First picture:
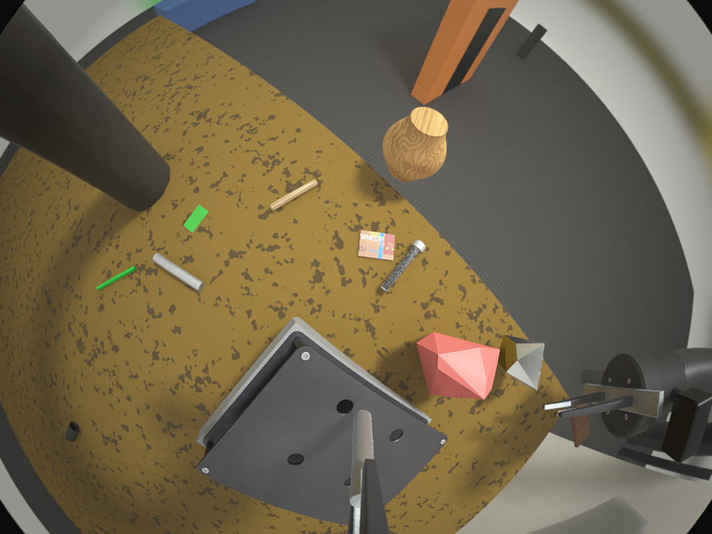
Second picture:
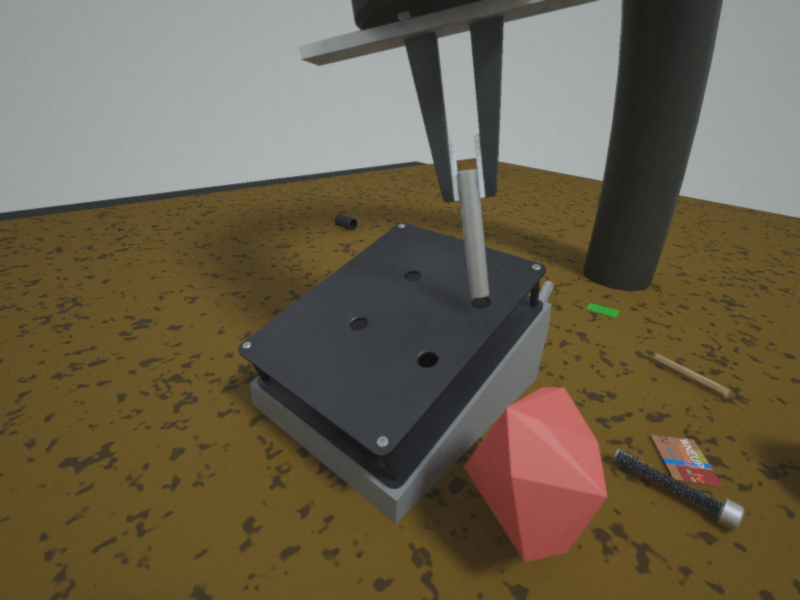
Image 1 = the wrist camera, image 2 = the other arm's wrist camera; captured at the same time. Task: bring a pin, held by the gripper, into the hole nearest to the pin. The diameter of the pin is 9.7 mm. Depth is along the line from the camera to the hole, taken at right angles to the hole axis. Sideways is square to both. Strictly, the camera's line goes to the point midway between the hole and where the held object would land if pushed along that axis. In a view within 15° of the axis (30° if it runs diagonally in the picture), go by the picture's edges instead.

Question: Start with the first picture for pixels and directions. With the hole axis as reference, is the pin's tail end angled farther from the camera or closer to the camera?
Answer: closer

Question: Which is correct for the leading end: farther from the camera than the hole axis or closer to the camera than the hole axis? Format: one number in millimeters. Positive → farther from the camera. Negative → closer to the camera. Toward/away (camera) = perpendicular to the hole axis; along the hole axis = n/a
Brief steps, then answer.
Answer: The first picture: leading end at (362, 416), hole at (345, 407)
The second picture: leading end at (479, 294), hole at (480, 301)
Let g be the gap along the axis, d the offset away from the first picture's camera, and s the offset to the right in the first picture
s ≈ 5.1 mm
In the first picture it looks 9.8 mm out along the axis: 0.59 g + 0.81 d - 0.02 s = 9.8
In the second picture it looks 3.7 mm out along the axis: 0.74 g - 0.39 d - 0.54 s = 3.7
Solving: g = 11.0 mm, d = 4.2 mm
Final answer: 4.2

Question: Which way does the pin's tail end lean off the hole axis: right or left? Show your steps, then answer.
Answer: Leading end at (362, 416)
30 mm back along its center line: (362, 450)
If it were straight, that would be at (386, 447)
The difference has a component of 20.4 px left
At about 2.13 px/mm, that's 20.4 / 2.13 = 9.6 mm
Its tail end leans asin(9.6 / 30) = 19° that way, so its leading end points right
Final answer: left
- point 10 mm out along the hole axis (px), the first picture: (351, 416)
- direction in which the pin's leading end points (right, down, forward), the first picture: [0.02, -0.02, 1.00]
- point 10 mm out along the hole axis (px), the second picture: (480, 287)
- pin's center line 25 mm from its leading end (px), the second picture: (474, 247)
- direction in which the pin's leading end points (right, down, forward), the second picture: [0.15, 0.93, 0.32]
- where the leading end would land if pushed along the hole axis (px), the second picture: (480, 309)
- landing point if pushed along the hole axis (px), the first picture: (355, 407)

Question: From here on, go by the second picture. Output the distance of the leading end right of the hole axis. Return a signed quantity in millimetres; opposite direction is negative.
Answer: -0.6
